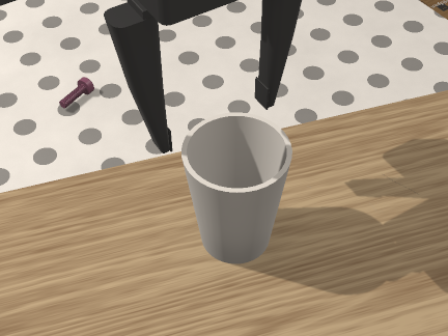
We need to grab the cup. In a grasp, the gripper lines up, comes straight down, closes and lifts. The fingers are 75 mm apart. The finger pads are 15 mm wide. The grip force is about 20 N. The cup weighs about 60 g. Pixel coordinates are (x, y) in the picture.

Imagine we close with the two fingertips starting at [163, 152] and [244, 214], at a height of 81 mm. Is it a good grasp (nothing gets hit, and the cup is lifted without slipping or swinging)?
No.
